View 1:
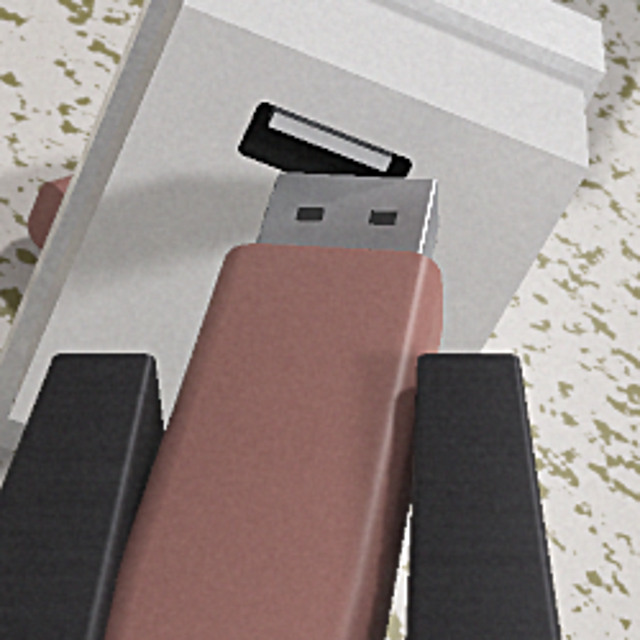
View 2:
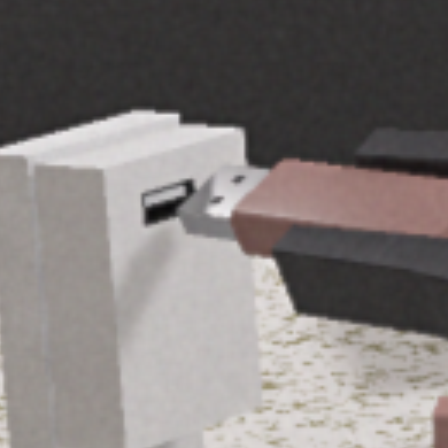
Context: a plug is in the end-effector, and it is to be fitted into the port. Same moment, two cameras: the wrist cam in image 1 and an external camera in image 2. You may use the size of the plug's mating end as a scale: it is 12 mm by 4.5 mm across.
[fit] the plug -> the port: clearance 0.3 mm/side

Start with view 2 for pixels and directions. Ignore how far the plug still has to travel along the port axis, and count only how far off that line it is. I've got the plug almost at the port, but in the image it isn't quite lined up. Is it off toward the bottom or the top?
top
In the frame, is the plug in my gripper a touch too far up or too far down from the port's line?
up
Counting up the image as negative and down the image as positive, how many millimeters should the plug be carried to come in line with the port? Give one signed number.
+1 mm
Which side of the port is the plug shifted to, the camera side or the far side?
The far side, 3 mm.
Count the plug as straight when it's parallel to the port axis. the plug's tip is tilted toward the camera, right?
no
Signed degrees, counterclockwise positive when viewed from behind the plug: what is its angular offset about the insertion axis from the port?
+25.3
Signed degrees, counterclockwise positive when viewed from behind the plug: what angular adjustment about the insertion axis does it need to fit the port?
-25.3
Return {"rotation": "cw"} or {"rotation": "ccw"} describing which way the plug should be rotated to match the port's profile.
{"rotation": "cw"}
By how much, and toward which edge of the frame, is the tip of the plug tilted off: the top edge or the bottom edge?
2.7° toward the top edge
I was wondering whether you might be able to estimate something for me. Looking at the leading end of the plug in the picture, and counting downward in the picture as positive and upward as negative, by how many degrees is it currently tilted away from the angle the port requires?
-2.7°
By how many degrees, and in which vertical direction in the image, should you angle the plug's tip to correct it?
2.7° down
